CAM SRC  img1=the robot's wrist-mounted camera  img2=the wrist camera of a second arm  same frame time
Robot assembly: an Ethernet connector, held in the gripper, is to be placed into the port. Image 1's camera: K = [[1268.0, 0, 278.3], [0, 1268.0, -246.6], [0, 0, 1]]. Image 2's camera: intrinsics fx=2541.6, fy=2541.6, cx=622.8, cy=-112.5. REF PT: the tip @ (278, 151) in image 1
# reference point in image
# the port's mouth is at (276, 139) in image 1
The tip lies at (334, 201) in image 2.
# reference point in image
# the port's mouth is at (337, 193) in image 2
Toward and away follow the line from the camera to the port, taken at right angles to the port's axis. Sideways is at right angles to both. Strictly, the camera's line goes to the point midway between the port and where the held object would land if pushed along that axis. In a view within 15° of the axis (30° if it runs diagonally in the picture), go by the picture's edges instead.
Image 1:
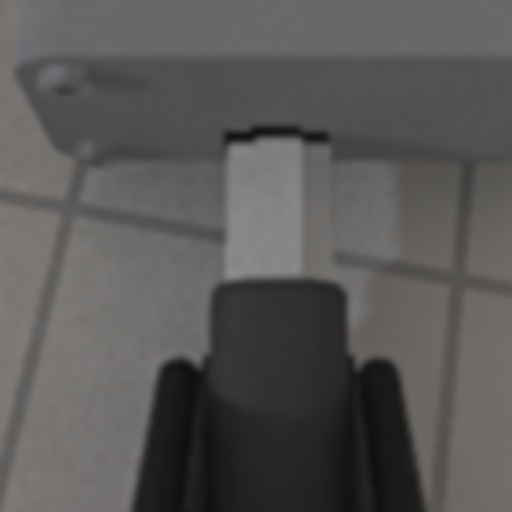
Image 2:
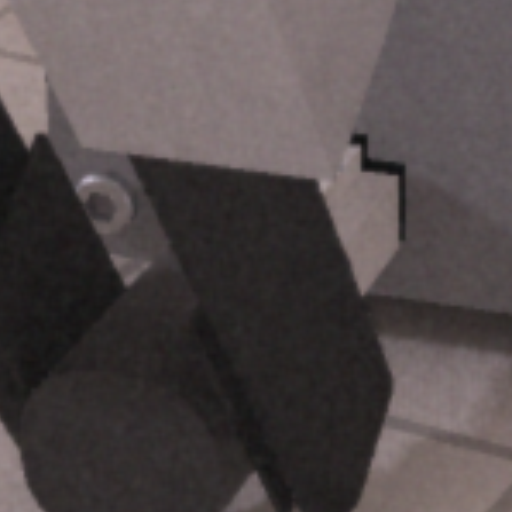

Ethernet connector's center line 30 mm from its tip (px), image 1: (278, 443)
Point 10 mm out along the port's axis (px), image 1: (275, 228)
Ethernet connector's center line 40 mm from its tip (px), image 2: (136, 443)
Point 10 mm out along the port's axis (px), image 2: (294, 245)
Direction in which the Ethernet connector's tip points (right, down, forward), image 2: [0.24, -0.31, 0.92]
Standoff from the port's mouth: 1 mm
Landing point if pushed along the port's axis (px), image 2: (340, 194)
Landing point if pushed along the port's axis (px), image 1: (278, 139)

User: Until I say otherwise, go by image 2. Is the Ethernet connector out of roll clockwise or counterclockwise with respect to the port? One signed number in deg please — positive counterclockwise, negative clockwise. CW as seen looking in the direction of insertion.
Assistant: 0

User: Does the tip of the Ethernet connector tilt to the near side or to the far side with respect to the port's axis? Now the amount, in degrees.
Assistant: 0 deg

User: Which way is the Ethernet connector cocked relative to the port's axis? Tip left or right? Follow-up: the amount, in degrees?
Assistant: 0 deg

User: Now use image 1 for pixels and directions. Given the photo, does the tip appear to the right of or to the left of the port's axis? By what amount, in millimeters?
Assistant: 0 mm
